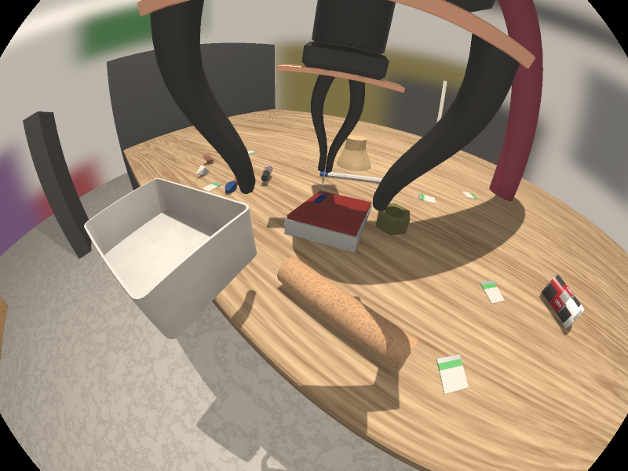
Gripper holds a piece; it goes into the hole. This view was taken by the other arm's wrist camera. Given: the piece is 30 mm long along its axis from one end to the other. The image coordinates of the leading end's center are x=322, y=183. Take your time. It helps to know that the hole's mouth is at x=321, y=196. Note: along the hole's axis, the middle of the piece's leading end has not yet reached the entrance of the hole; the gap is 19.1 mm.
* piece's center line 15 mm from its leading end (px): x=324, y=171
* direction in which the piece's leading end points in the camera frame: [-0.14, 0.84, 0.53]
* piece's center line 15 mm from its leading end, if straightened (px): x=323, y=171
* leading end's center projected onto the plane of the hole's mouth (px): x=321, y=197

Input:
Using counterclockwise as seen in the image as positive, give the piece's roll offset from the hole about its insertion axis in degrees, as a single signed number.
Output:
19.9

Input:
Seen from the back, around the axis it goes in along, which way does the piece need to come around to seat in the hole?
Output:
Clockwise

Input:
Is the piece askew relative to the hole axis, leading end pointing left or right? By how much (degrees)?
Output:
2.8° left

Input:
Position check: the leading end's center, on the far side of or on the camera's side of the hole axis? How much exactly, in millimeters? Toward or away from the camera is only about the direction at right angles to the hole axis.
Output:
Can't tell exactly from this view: probably between 17 mm to the camera's side and 0 mm. A closer look or another angle would help.
